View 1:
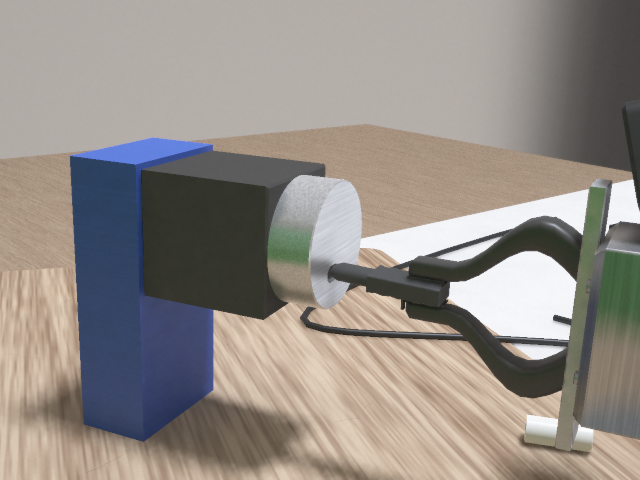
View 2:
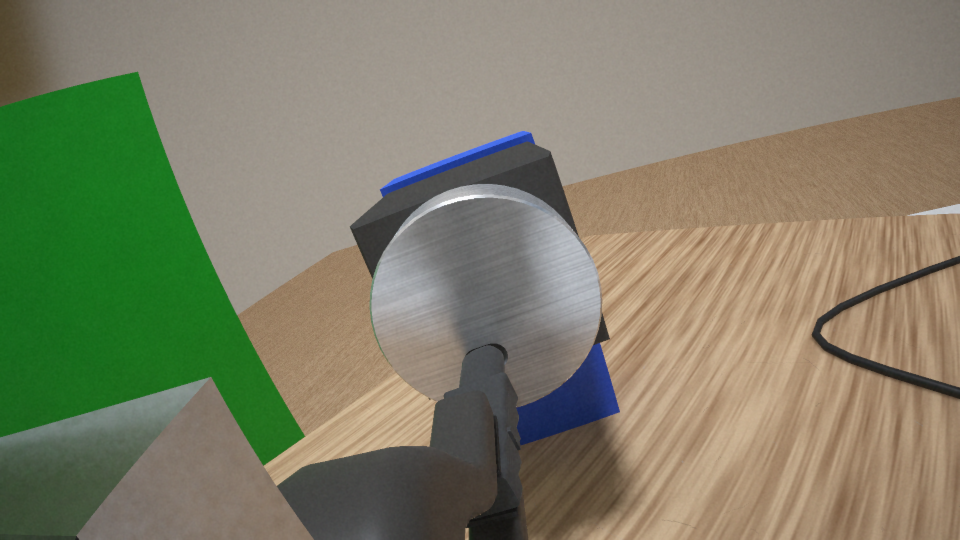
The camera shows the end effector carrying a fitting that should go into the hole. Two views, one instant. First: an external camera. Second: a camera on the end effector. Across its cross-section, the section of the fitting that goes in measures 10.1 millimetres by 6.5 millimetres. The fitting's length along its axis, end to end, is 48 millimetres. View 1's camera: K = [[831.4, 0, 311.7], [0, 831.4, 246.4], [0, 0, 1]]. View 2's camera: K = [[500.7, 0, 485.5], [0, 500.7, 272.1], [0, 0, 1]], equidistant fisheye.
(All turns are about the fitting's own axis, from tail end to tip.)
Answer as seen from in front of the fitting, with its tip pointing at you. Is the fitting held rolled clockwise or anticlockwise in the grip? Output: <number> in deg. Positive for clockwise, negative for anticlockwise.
6
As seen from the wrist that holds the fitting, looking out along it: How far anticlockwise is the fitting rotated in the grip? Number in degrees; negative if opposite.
6
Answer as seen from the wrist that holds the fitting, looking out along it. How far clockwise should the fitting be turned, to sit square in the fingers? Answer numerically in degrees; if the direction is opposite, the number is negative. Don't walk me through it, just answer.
6
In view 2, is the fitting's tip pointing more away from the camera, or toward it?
Away
